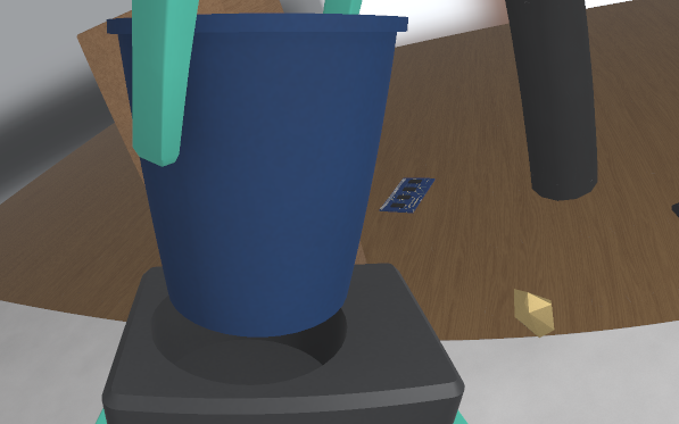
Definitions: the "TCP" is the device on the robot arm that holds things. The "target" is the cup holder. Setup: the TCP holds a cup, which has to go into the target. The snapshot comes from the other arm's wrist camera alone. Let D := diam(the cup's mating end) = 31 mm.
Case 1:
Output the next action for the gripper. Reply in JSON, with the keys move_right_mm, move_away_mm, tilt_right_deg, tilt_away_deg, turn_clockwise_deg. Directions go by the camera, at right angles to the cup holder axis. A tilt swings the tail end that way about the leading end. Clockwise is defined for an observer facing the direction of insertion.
{"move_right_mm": -1.6, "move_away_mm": 1.1, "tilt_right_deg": 0, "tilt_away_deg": 0, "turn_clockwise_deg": 0}
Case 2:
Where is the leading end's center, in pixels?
(257, 284)
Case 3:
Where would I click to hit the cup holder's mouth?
(248, 320)
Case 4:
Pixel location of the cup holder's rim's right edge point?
(345, 319)
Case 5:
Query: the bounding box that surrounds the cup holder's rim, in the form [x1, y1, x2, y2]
[150, 273, 346, 384]
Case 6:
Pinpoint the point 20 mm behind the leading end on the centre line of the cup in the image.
(258, 174)
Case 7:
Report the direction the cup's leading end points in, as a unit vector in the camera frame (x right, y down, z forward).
[0.02, 0.97, 0.26]
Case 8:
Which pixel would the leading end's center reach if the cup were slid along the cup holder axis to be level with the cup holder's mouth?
(257, 323)
